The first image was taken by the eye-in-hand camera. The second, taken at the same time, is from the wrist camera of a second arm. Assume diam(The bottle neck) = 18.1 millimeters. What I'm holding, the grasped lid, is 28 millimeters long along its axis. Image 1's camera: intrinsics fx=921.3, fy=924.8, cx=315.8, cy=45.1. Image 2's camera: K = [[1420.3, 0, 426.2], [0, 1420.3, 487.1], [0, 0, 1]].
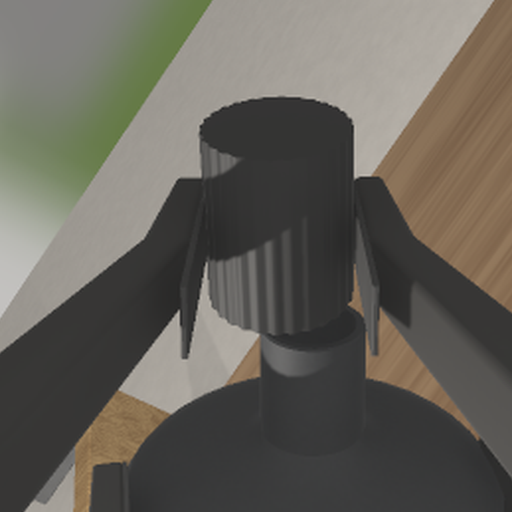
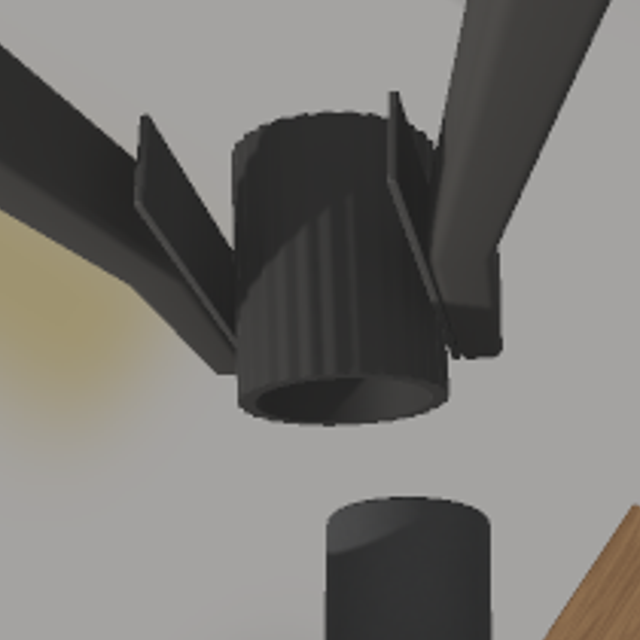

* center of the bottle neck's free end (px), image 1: [313, 322]
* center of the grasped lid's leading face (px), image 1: [281, 289]
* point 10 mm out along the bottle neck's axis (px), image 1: [313, 267]
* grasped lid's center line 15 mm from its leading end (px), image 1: [279, 204]
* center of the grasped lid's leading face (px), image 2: [344, 401]
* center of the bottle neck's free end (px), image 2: [408, 520]
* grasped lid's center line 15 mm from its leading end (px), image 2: [338, 268]
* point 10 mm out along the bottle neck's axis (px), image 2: [408, 436]
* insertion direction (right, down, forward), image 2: [0.00, 0.95, -0.31]
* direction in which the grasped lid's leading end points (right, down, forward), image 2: [0.05, 0.98, -0.19]
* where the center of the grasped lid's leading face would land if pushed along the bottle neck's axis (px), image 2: [342, 496]
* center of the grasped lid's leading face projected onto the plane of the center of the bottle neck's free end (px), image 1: [281, 352]
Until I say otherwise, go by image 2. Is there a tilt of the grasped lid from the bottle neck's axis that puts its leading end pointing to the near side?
no
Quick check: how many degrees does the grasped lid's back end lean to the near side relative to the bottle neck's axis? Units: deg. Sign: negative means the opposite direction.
+7
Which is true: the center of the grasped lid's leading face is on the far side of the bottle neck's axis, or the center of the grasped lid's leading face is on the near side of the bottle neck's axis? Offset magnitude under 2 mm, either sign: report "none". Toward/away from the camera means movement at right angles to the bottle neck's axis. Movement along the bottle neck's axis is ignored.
near side
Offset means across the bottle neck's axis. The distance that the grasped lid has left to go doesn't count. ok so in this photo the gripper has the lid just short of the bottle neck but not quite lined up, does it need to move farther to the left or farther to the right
farther to the right
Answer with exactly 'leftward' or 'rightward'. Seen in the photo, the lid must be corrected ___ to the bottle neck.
rightward
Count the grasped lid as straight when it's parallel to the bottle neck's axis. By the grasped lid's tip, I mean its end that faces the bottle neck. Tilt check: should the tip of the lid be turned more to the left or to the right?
left
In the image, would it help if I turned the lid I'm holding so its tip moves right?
No
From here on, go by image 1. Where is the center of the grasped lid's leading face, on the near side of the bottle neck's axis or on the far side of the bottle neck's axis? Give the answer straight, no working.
near side
